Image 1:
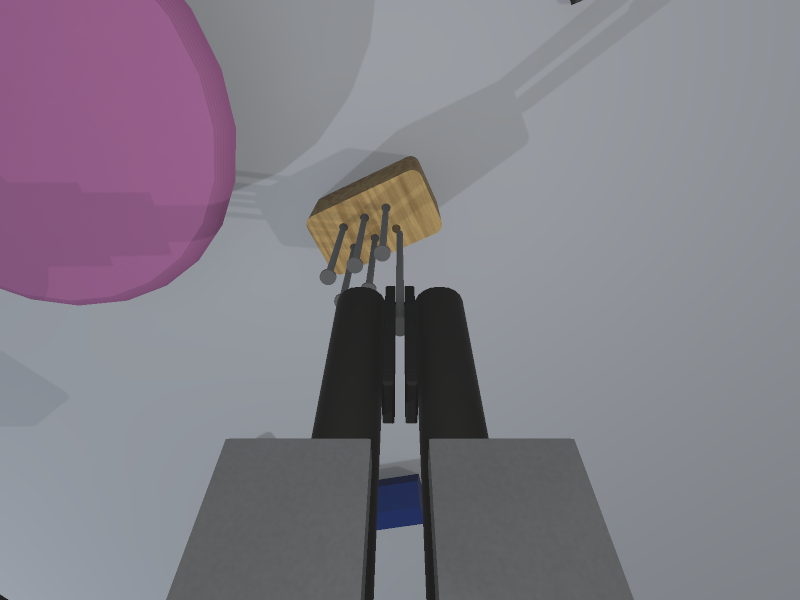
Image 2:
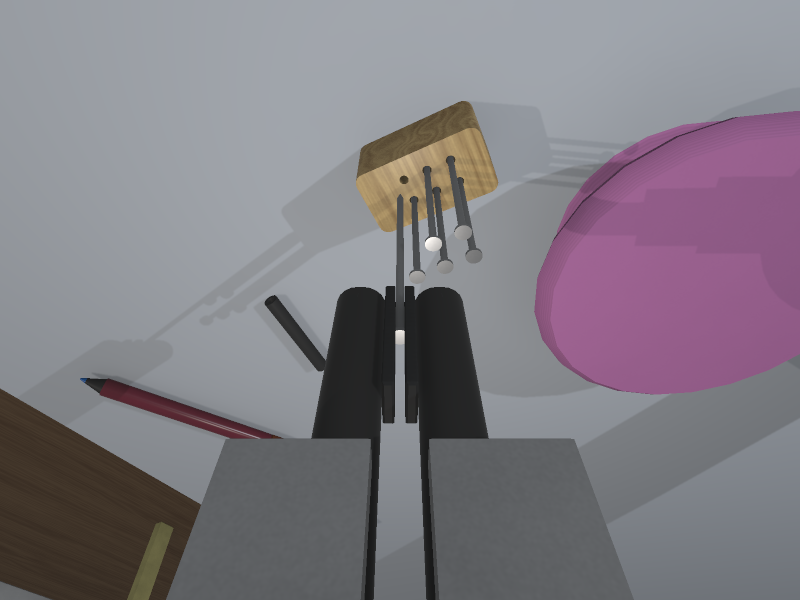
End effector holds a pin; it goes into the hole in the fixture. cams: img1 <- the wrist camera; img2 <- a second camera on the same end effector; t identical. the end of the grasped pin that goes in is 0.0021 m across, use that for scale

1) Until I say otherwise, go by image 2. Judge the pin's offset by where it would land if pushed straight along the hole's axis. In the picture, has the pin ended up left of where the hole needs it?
Yes

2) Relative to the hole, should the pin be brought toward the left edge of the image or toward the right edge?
It should be brought toward the right edge.

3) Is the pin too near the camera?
No
